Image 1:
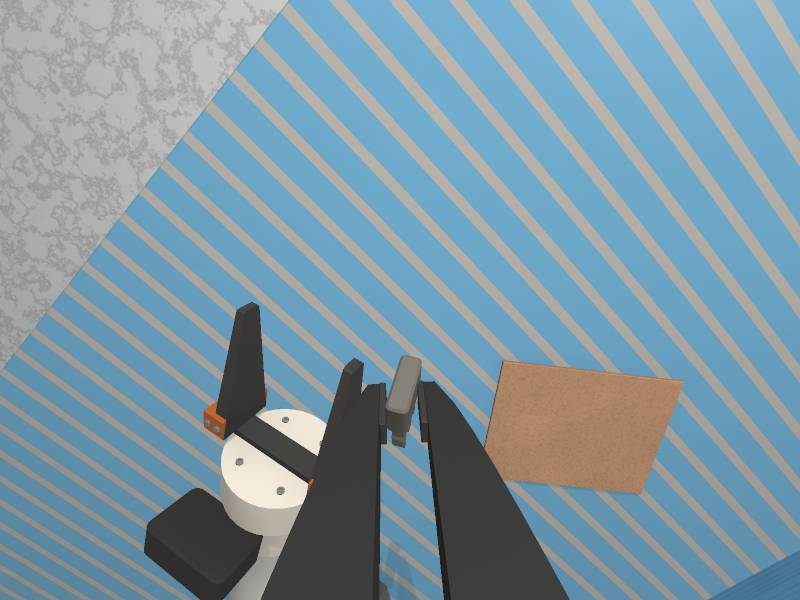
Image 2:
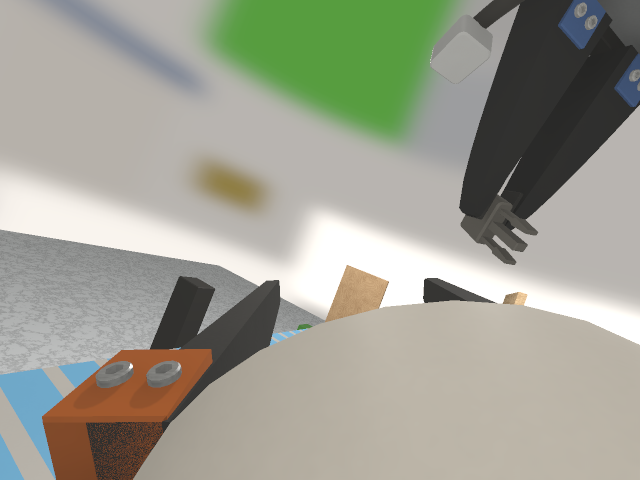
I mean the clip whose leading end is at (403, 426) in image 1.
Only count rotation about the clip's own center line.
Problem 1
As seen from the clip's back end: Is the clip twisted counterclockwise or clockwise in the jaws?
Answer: Clockwise
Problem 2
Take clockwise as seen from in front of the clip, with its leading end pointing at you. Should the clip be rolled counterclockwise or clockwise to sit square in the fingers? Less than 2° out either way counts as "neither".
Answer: Clockwise
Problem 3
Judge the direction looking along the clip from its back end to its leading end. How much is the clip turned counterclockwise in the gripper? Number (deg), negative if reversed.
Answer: -17
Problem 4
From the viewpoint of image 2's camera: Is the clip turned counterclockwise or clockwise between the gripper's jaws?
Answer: Counterclockwise
